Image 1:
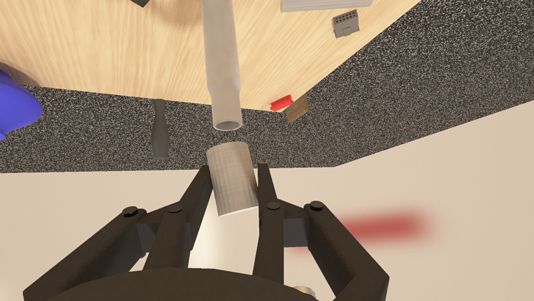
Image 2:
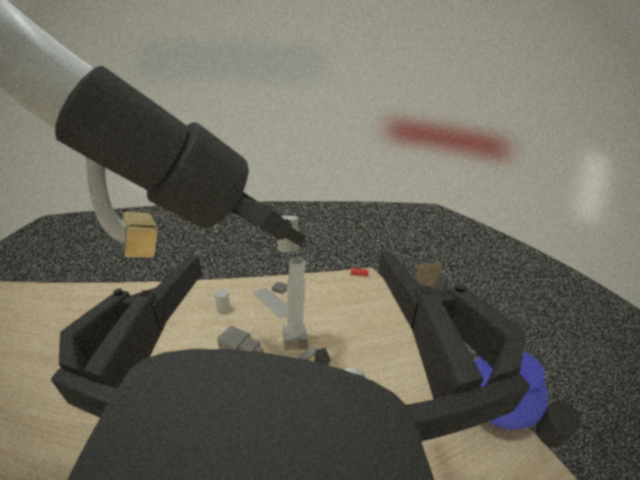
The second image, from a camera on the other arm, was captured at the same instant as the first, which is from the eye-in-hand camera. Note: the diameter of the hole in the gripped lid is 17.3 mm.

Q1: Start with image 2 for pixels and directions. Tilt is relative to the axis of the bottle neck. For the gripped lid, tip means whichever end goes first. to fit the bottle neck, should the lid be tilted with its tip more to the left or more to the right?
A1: left
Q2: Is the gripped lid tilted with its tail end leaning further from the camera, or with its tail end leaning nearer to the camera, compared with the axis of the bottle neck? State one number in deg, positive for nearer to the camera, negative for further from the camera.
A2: -5
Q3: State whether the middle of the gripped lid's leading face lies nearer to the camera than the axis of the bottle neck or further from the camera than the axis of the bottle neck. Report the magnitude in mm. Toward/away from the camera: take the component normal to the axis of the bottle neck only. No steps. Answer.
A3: 8.3 mm nearer
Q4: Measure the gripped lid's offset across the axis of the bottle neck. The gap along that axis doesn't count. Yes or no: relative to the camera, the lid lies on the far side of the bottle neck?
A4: No
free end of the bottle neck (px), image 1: [228, 125]
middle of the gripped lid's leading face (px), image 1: [227, 149]
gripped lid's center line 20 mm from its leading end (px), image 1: [235, 187]
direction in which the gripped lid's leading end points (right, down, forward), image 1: [-0.24, -0.94, 0.25]
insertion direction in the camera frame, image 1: [-0.12, -0.96, 0.26]
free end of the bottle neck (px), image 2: [297, 260]
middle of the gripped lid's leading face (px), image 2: [288, 248]
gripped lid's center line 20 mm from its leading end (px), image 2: [287, 229]
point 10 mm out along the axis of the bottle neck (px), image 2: [297, 252]
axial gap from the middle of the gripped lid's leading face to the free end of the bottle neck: 17.4 mm
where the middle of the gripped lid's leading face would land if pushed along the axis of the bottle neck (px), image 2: [288, 264]
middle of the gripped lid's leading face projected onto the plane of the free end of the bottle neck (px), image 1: [224, 117]
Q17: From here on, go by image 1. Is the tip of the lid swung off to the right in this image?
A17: No.
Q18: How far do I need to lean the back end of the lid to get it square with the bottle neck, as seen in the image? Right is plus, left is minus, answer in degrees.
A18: -7°
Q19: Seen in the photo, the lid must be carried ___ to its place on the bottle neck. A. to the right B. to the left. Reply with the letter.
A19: A
